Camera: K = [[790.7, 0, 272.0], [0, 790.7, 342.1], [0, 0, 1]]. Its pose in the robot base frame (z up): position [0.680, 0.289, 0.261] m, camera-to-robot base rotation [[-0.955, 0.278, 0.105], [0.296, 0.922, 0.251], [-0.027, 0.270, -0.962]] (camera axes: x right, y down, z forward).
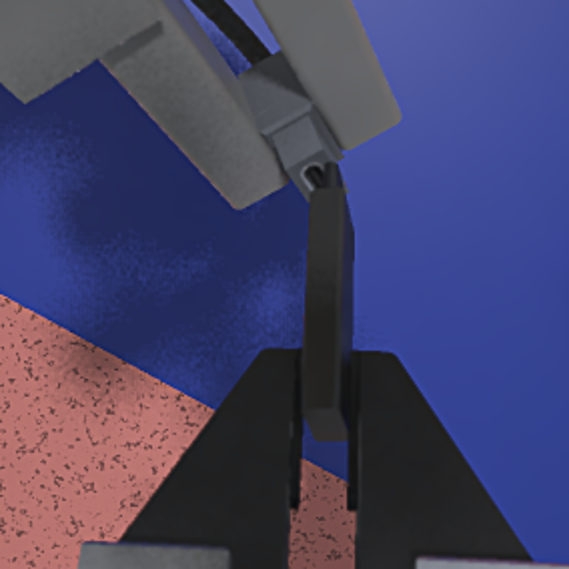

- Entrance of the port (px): x=318, y=181
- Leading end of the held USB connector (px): x=333, y=177
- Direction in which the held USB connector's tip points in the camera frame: [0.06, -0.88, 0.47]
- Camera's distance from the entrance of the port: 13.5 cm
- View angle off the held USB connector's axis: 50°
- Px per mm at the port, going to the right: 6.0

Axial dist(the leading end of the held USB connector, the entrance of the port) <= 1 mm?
Yes
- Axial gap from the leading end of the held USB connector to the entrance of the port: 0.8 mm
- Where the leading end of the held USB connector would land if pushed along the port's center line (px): x=332, y=173
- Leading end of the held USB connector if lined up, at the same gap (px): x=320, y=184

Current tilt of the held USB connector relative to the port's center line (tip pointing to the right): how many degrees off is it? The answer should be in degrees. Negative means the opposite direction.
19

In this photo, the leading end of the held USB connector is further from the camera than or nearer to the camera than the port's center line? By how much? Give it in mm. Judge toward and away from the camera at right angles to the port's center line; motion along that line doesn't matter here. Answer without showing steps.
0.3 mm nearer

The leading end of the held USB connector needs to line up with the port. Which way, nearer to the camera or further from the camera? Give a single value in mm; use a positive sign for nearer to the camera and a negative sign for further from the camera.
-0.3

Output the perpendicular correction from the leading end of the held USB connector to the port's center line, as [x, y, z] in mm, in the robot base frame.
[2.5, 0.5, -0.2]

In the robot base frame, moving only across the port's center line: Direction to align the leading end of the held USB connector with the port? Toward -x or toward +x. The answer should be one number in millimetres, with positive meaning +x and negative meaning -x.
2.5

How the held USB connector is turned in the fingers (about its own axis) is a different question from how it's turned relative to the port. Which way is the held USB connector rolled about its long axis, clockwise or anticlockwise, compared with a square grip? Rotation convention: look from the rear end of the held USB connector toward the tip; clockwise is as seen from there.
Anticlockwise

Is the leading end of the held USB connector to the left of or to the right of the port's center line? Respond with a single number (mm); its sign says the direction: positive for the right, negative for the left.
2.6

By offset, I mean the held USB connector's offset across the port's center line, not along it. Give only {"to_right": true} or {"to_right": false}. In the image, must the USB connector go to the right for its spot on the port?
{"to_right": false}

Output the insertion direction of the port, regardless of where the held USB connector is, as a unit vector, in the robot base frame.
[0.08, -0.70, -0.70]

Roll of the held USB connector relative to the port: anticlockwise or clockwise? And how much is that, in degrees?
12° clockwise

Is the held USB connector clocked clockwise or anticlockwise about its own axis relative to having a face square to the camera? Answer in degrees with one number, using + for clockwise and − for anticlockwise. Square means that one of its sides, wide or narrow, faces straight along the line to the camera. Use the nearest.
-10
